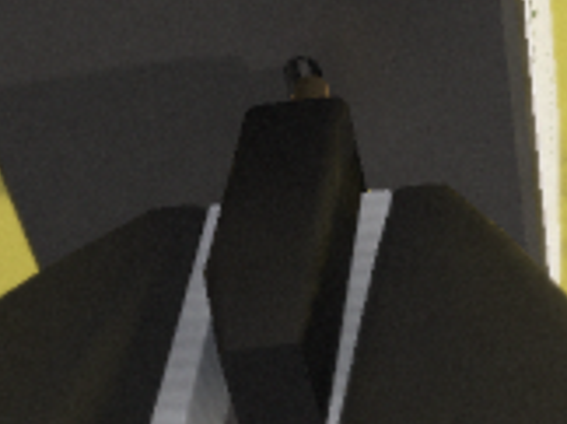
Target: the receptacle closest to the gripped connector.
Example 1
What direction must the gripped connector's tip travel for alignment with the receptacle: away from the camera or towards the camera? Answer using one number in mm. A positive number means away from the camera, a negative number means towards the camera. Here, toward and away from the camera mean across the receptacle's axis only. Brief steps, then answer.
Leading end at (319, 120), receptacle at (309, 102)
Gap along the axis ≈ 2.5 mm
Pushed straight in, it lands at (323, 101)
Its miss has a component of 3.5 px towards the camera
Scale that way ≈ 10.25 px/mm
Offset = 3.5 / 10.25 = 0.3 mm
Answer: 0.3
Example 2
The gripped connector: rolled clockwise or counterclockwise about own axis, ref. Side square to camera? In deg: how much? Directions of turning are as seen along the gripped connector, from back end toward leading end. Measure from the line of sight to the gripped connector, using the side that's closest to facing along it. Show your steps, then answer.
Across its leading end, its midline runs from (303, 122) to (335, 118)
Square to the camera, that would run from (302, 118) to (336, 123)
So it's rolled about 19° counterclockwise
Answer: counterclockwise, 19°
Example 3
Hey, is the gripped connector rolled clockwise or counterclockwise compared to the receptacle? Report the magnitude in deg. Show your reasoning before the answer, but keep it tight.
Across its leading end, its midline runs from (303, 122) to (335, 118)
Matched to the receptacle, that would run from (303, 122) to (336, 119)
So it's rolled about 2° counterclockwise
Answer: counterclockwise, 2°
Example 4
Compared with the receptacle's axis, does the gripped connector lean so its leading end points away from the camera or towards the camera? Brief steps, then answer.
If it were straight, the gripped connector would be seen about 37° from end-on
It's seen about 30° from end-on
Its back end leans 37 - 30 = 7° towards the camera, so its leading end points away from the camera
Answer: away
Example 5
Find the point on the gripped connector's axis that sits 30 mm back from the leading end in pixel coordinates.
(277, 371)
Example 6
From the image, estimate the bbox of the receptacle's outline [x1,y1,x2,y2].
[284, 56, 333, 145]
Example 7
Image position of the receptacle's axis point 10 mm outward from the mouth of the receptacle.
(292, 183)
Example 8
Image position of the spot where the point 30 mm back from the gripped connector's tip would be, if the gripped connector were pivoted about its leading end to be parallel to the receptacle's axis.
(262, 419)
